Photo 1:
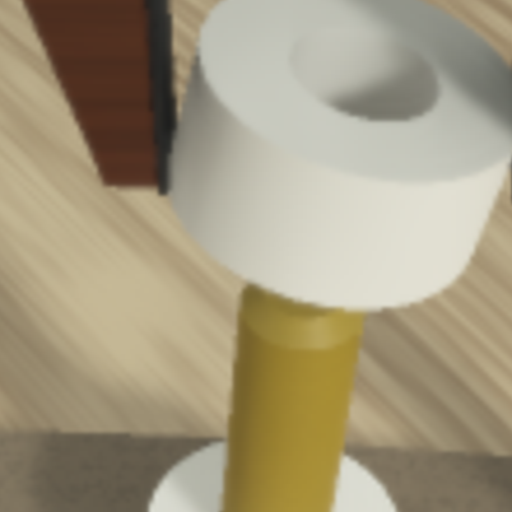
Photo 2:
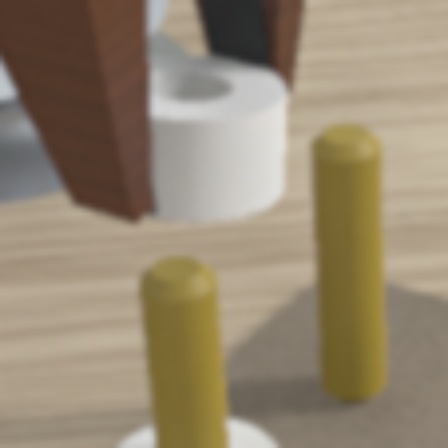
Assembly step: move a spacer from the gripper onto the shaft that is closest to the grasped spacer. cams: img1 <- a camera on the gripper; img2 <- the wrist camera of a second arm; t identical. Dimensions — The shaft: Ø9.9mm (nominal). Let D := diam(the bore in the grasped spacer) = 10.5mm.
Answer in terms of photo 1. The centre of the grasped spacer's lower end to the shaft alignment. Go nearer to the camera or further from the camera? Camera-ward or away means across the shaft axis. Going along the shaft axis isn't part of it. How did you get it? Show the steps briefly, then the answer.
Photo 1: leading end at (321, 201), shaft at (304, 290)
Photo 2: leading end at (187, 187), shaft at (176, 268)
Let g be the gap along the axis, d the offset away from photo 1's camera, and s the offset to the right in photo 1
s ≈ 0.4 mm
In photo 1 it looks 6.7 mm out along the axis: 0.73 g + 0.68 d = 6.7
In photo 2 it looks 2.2 mm across the axis (right is positive): -0.74 d + 0.67 s = 2.2
Solving: g = 11.6 mm, d = -2.6 mm
Final answer: Further
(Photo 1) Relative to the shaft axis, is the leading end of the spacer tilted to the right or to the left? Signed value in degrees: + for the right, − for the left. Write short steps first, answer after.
Leading end at (321, 201)
10 mm back along its center line: (356, 98)
If it were straight, that would be at (336, 94)
The difference has a component of 20.9 px to the right
At about 14.69 px/mm, that's 20.9 / 14.69 = 1.4 mm
Its tail end leans asin(1.4 / 10) = 8° that way, so its leading end points to the left
Final answer: -8
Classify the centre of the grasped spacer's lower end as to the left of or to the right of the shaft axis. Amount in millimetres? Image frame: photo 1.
Right, 0.4 mm
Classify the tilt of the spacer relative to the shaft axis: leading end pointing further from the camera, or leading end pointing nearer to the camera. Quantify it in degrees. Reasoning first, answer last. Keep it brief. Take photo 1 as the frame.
Leading end at (321, 201)
10 mm back along its center line: (356, 98)
If it were straight, that would be at (336, 94)
The difference has a component of 0.1 px nearer to the camera
At about 8.45 px/mm, that's 0.1 / 8.45 = 0.0 mm
Its tail end leans asin(0.0 / 10) = 0° that way
Final answer: 0°
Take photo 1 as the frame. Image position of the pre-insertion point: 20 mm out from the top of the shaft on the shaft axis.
(330, 90)
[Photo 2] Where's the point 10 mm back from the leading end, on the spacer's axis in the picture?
(189, 106)
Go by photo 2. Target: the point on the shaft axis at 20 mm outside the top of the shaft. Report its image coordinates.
(162, 118)
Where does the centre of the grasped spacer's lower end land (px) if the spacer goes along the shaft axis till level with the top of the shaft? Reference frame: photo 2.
(195, 272)
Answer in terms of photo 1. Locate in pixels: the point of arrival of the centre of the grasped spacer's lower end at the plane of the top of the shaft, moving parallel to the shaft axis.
(307, 313)
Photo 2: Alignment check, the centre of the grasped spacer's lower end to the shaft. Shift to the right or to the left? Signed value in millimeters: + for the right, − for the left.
-2.2
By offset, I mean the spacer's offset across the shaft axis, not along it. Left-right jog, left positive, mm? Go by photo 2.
2.2 mm
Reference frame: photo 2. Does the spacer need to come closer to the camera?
No.
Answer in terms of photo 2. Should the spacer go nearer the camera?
No
